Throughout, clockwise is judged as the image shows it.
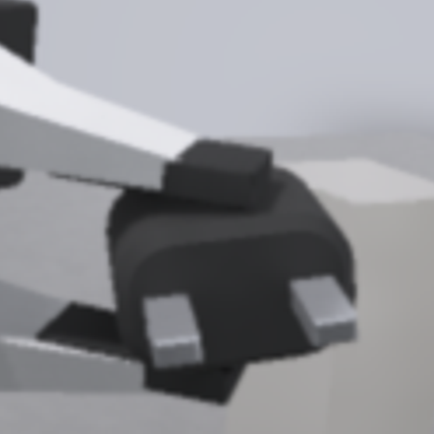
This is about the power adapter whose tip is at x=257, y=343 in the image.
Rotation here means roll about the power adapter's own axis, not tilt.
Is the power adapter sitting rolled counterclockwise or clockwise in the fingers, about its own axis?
counterclockwise
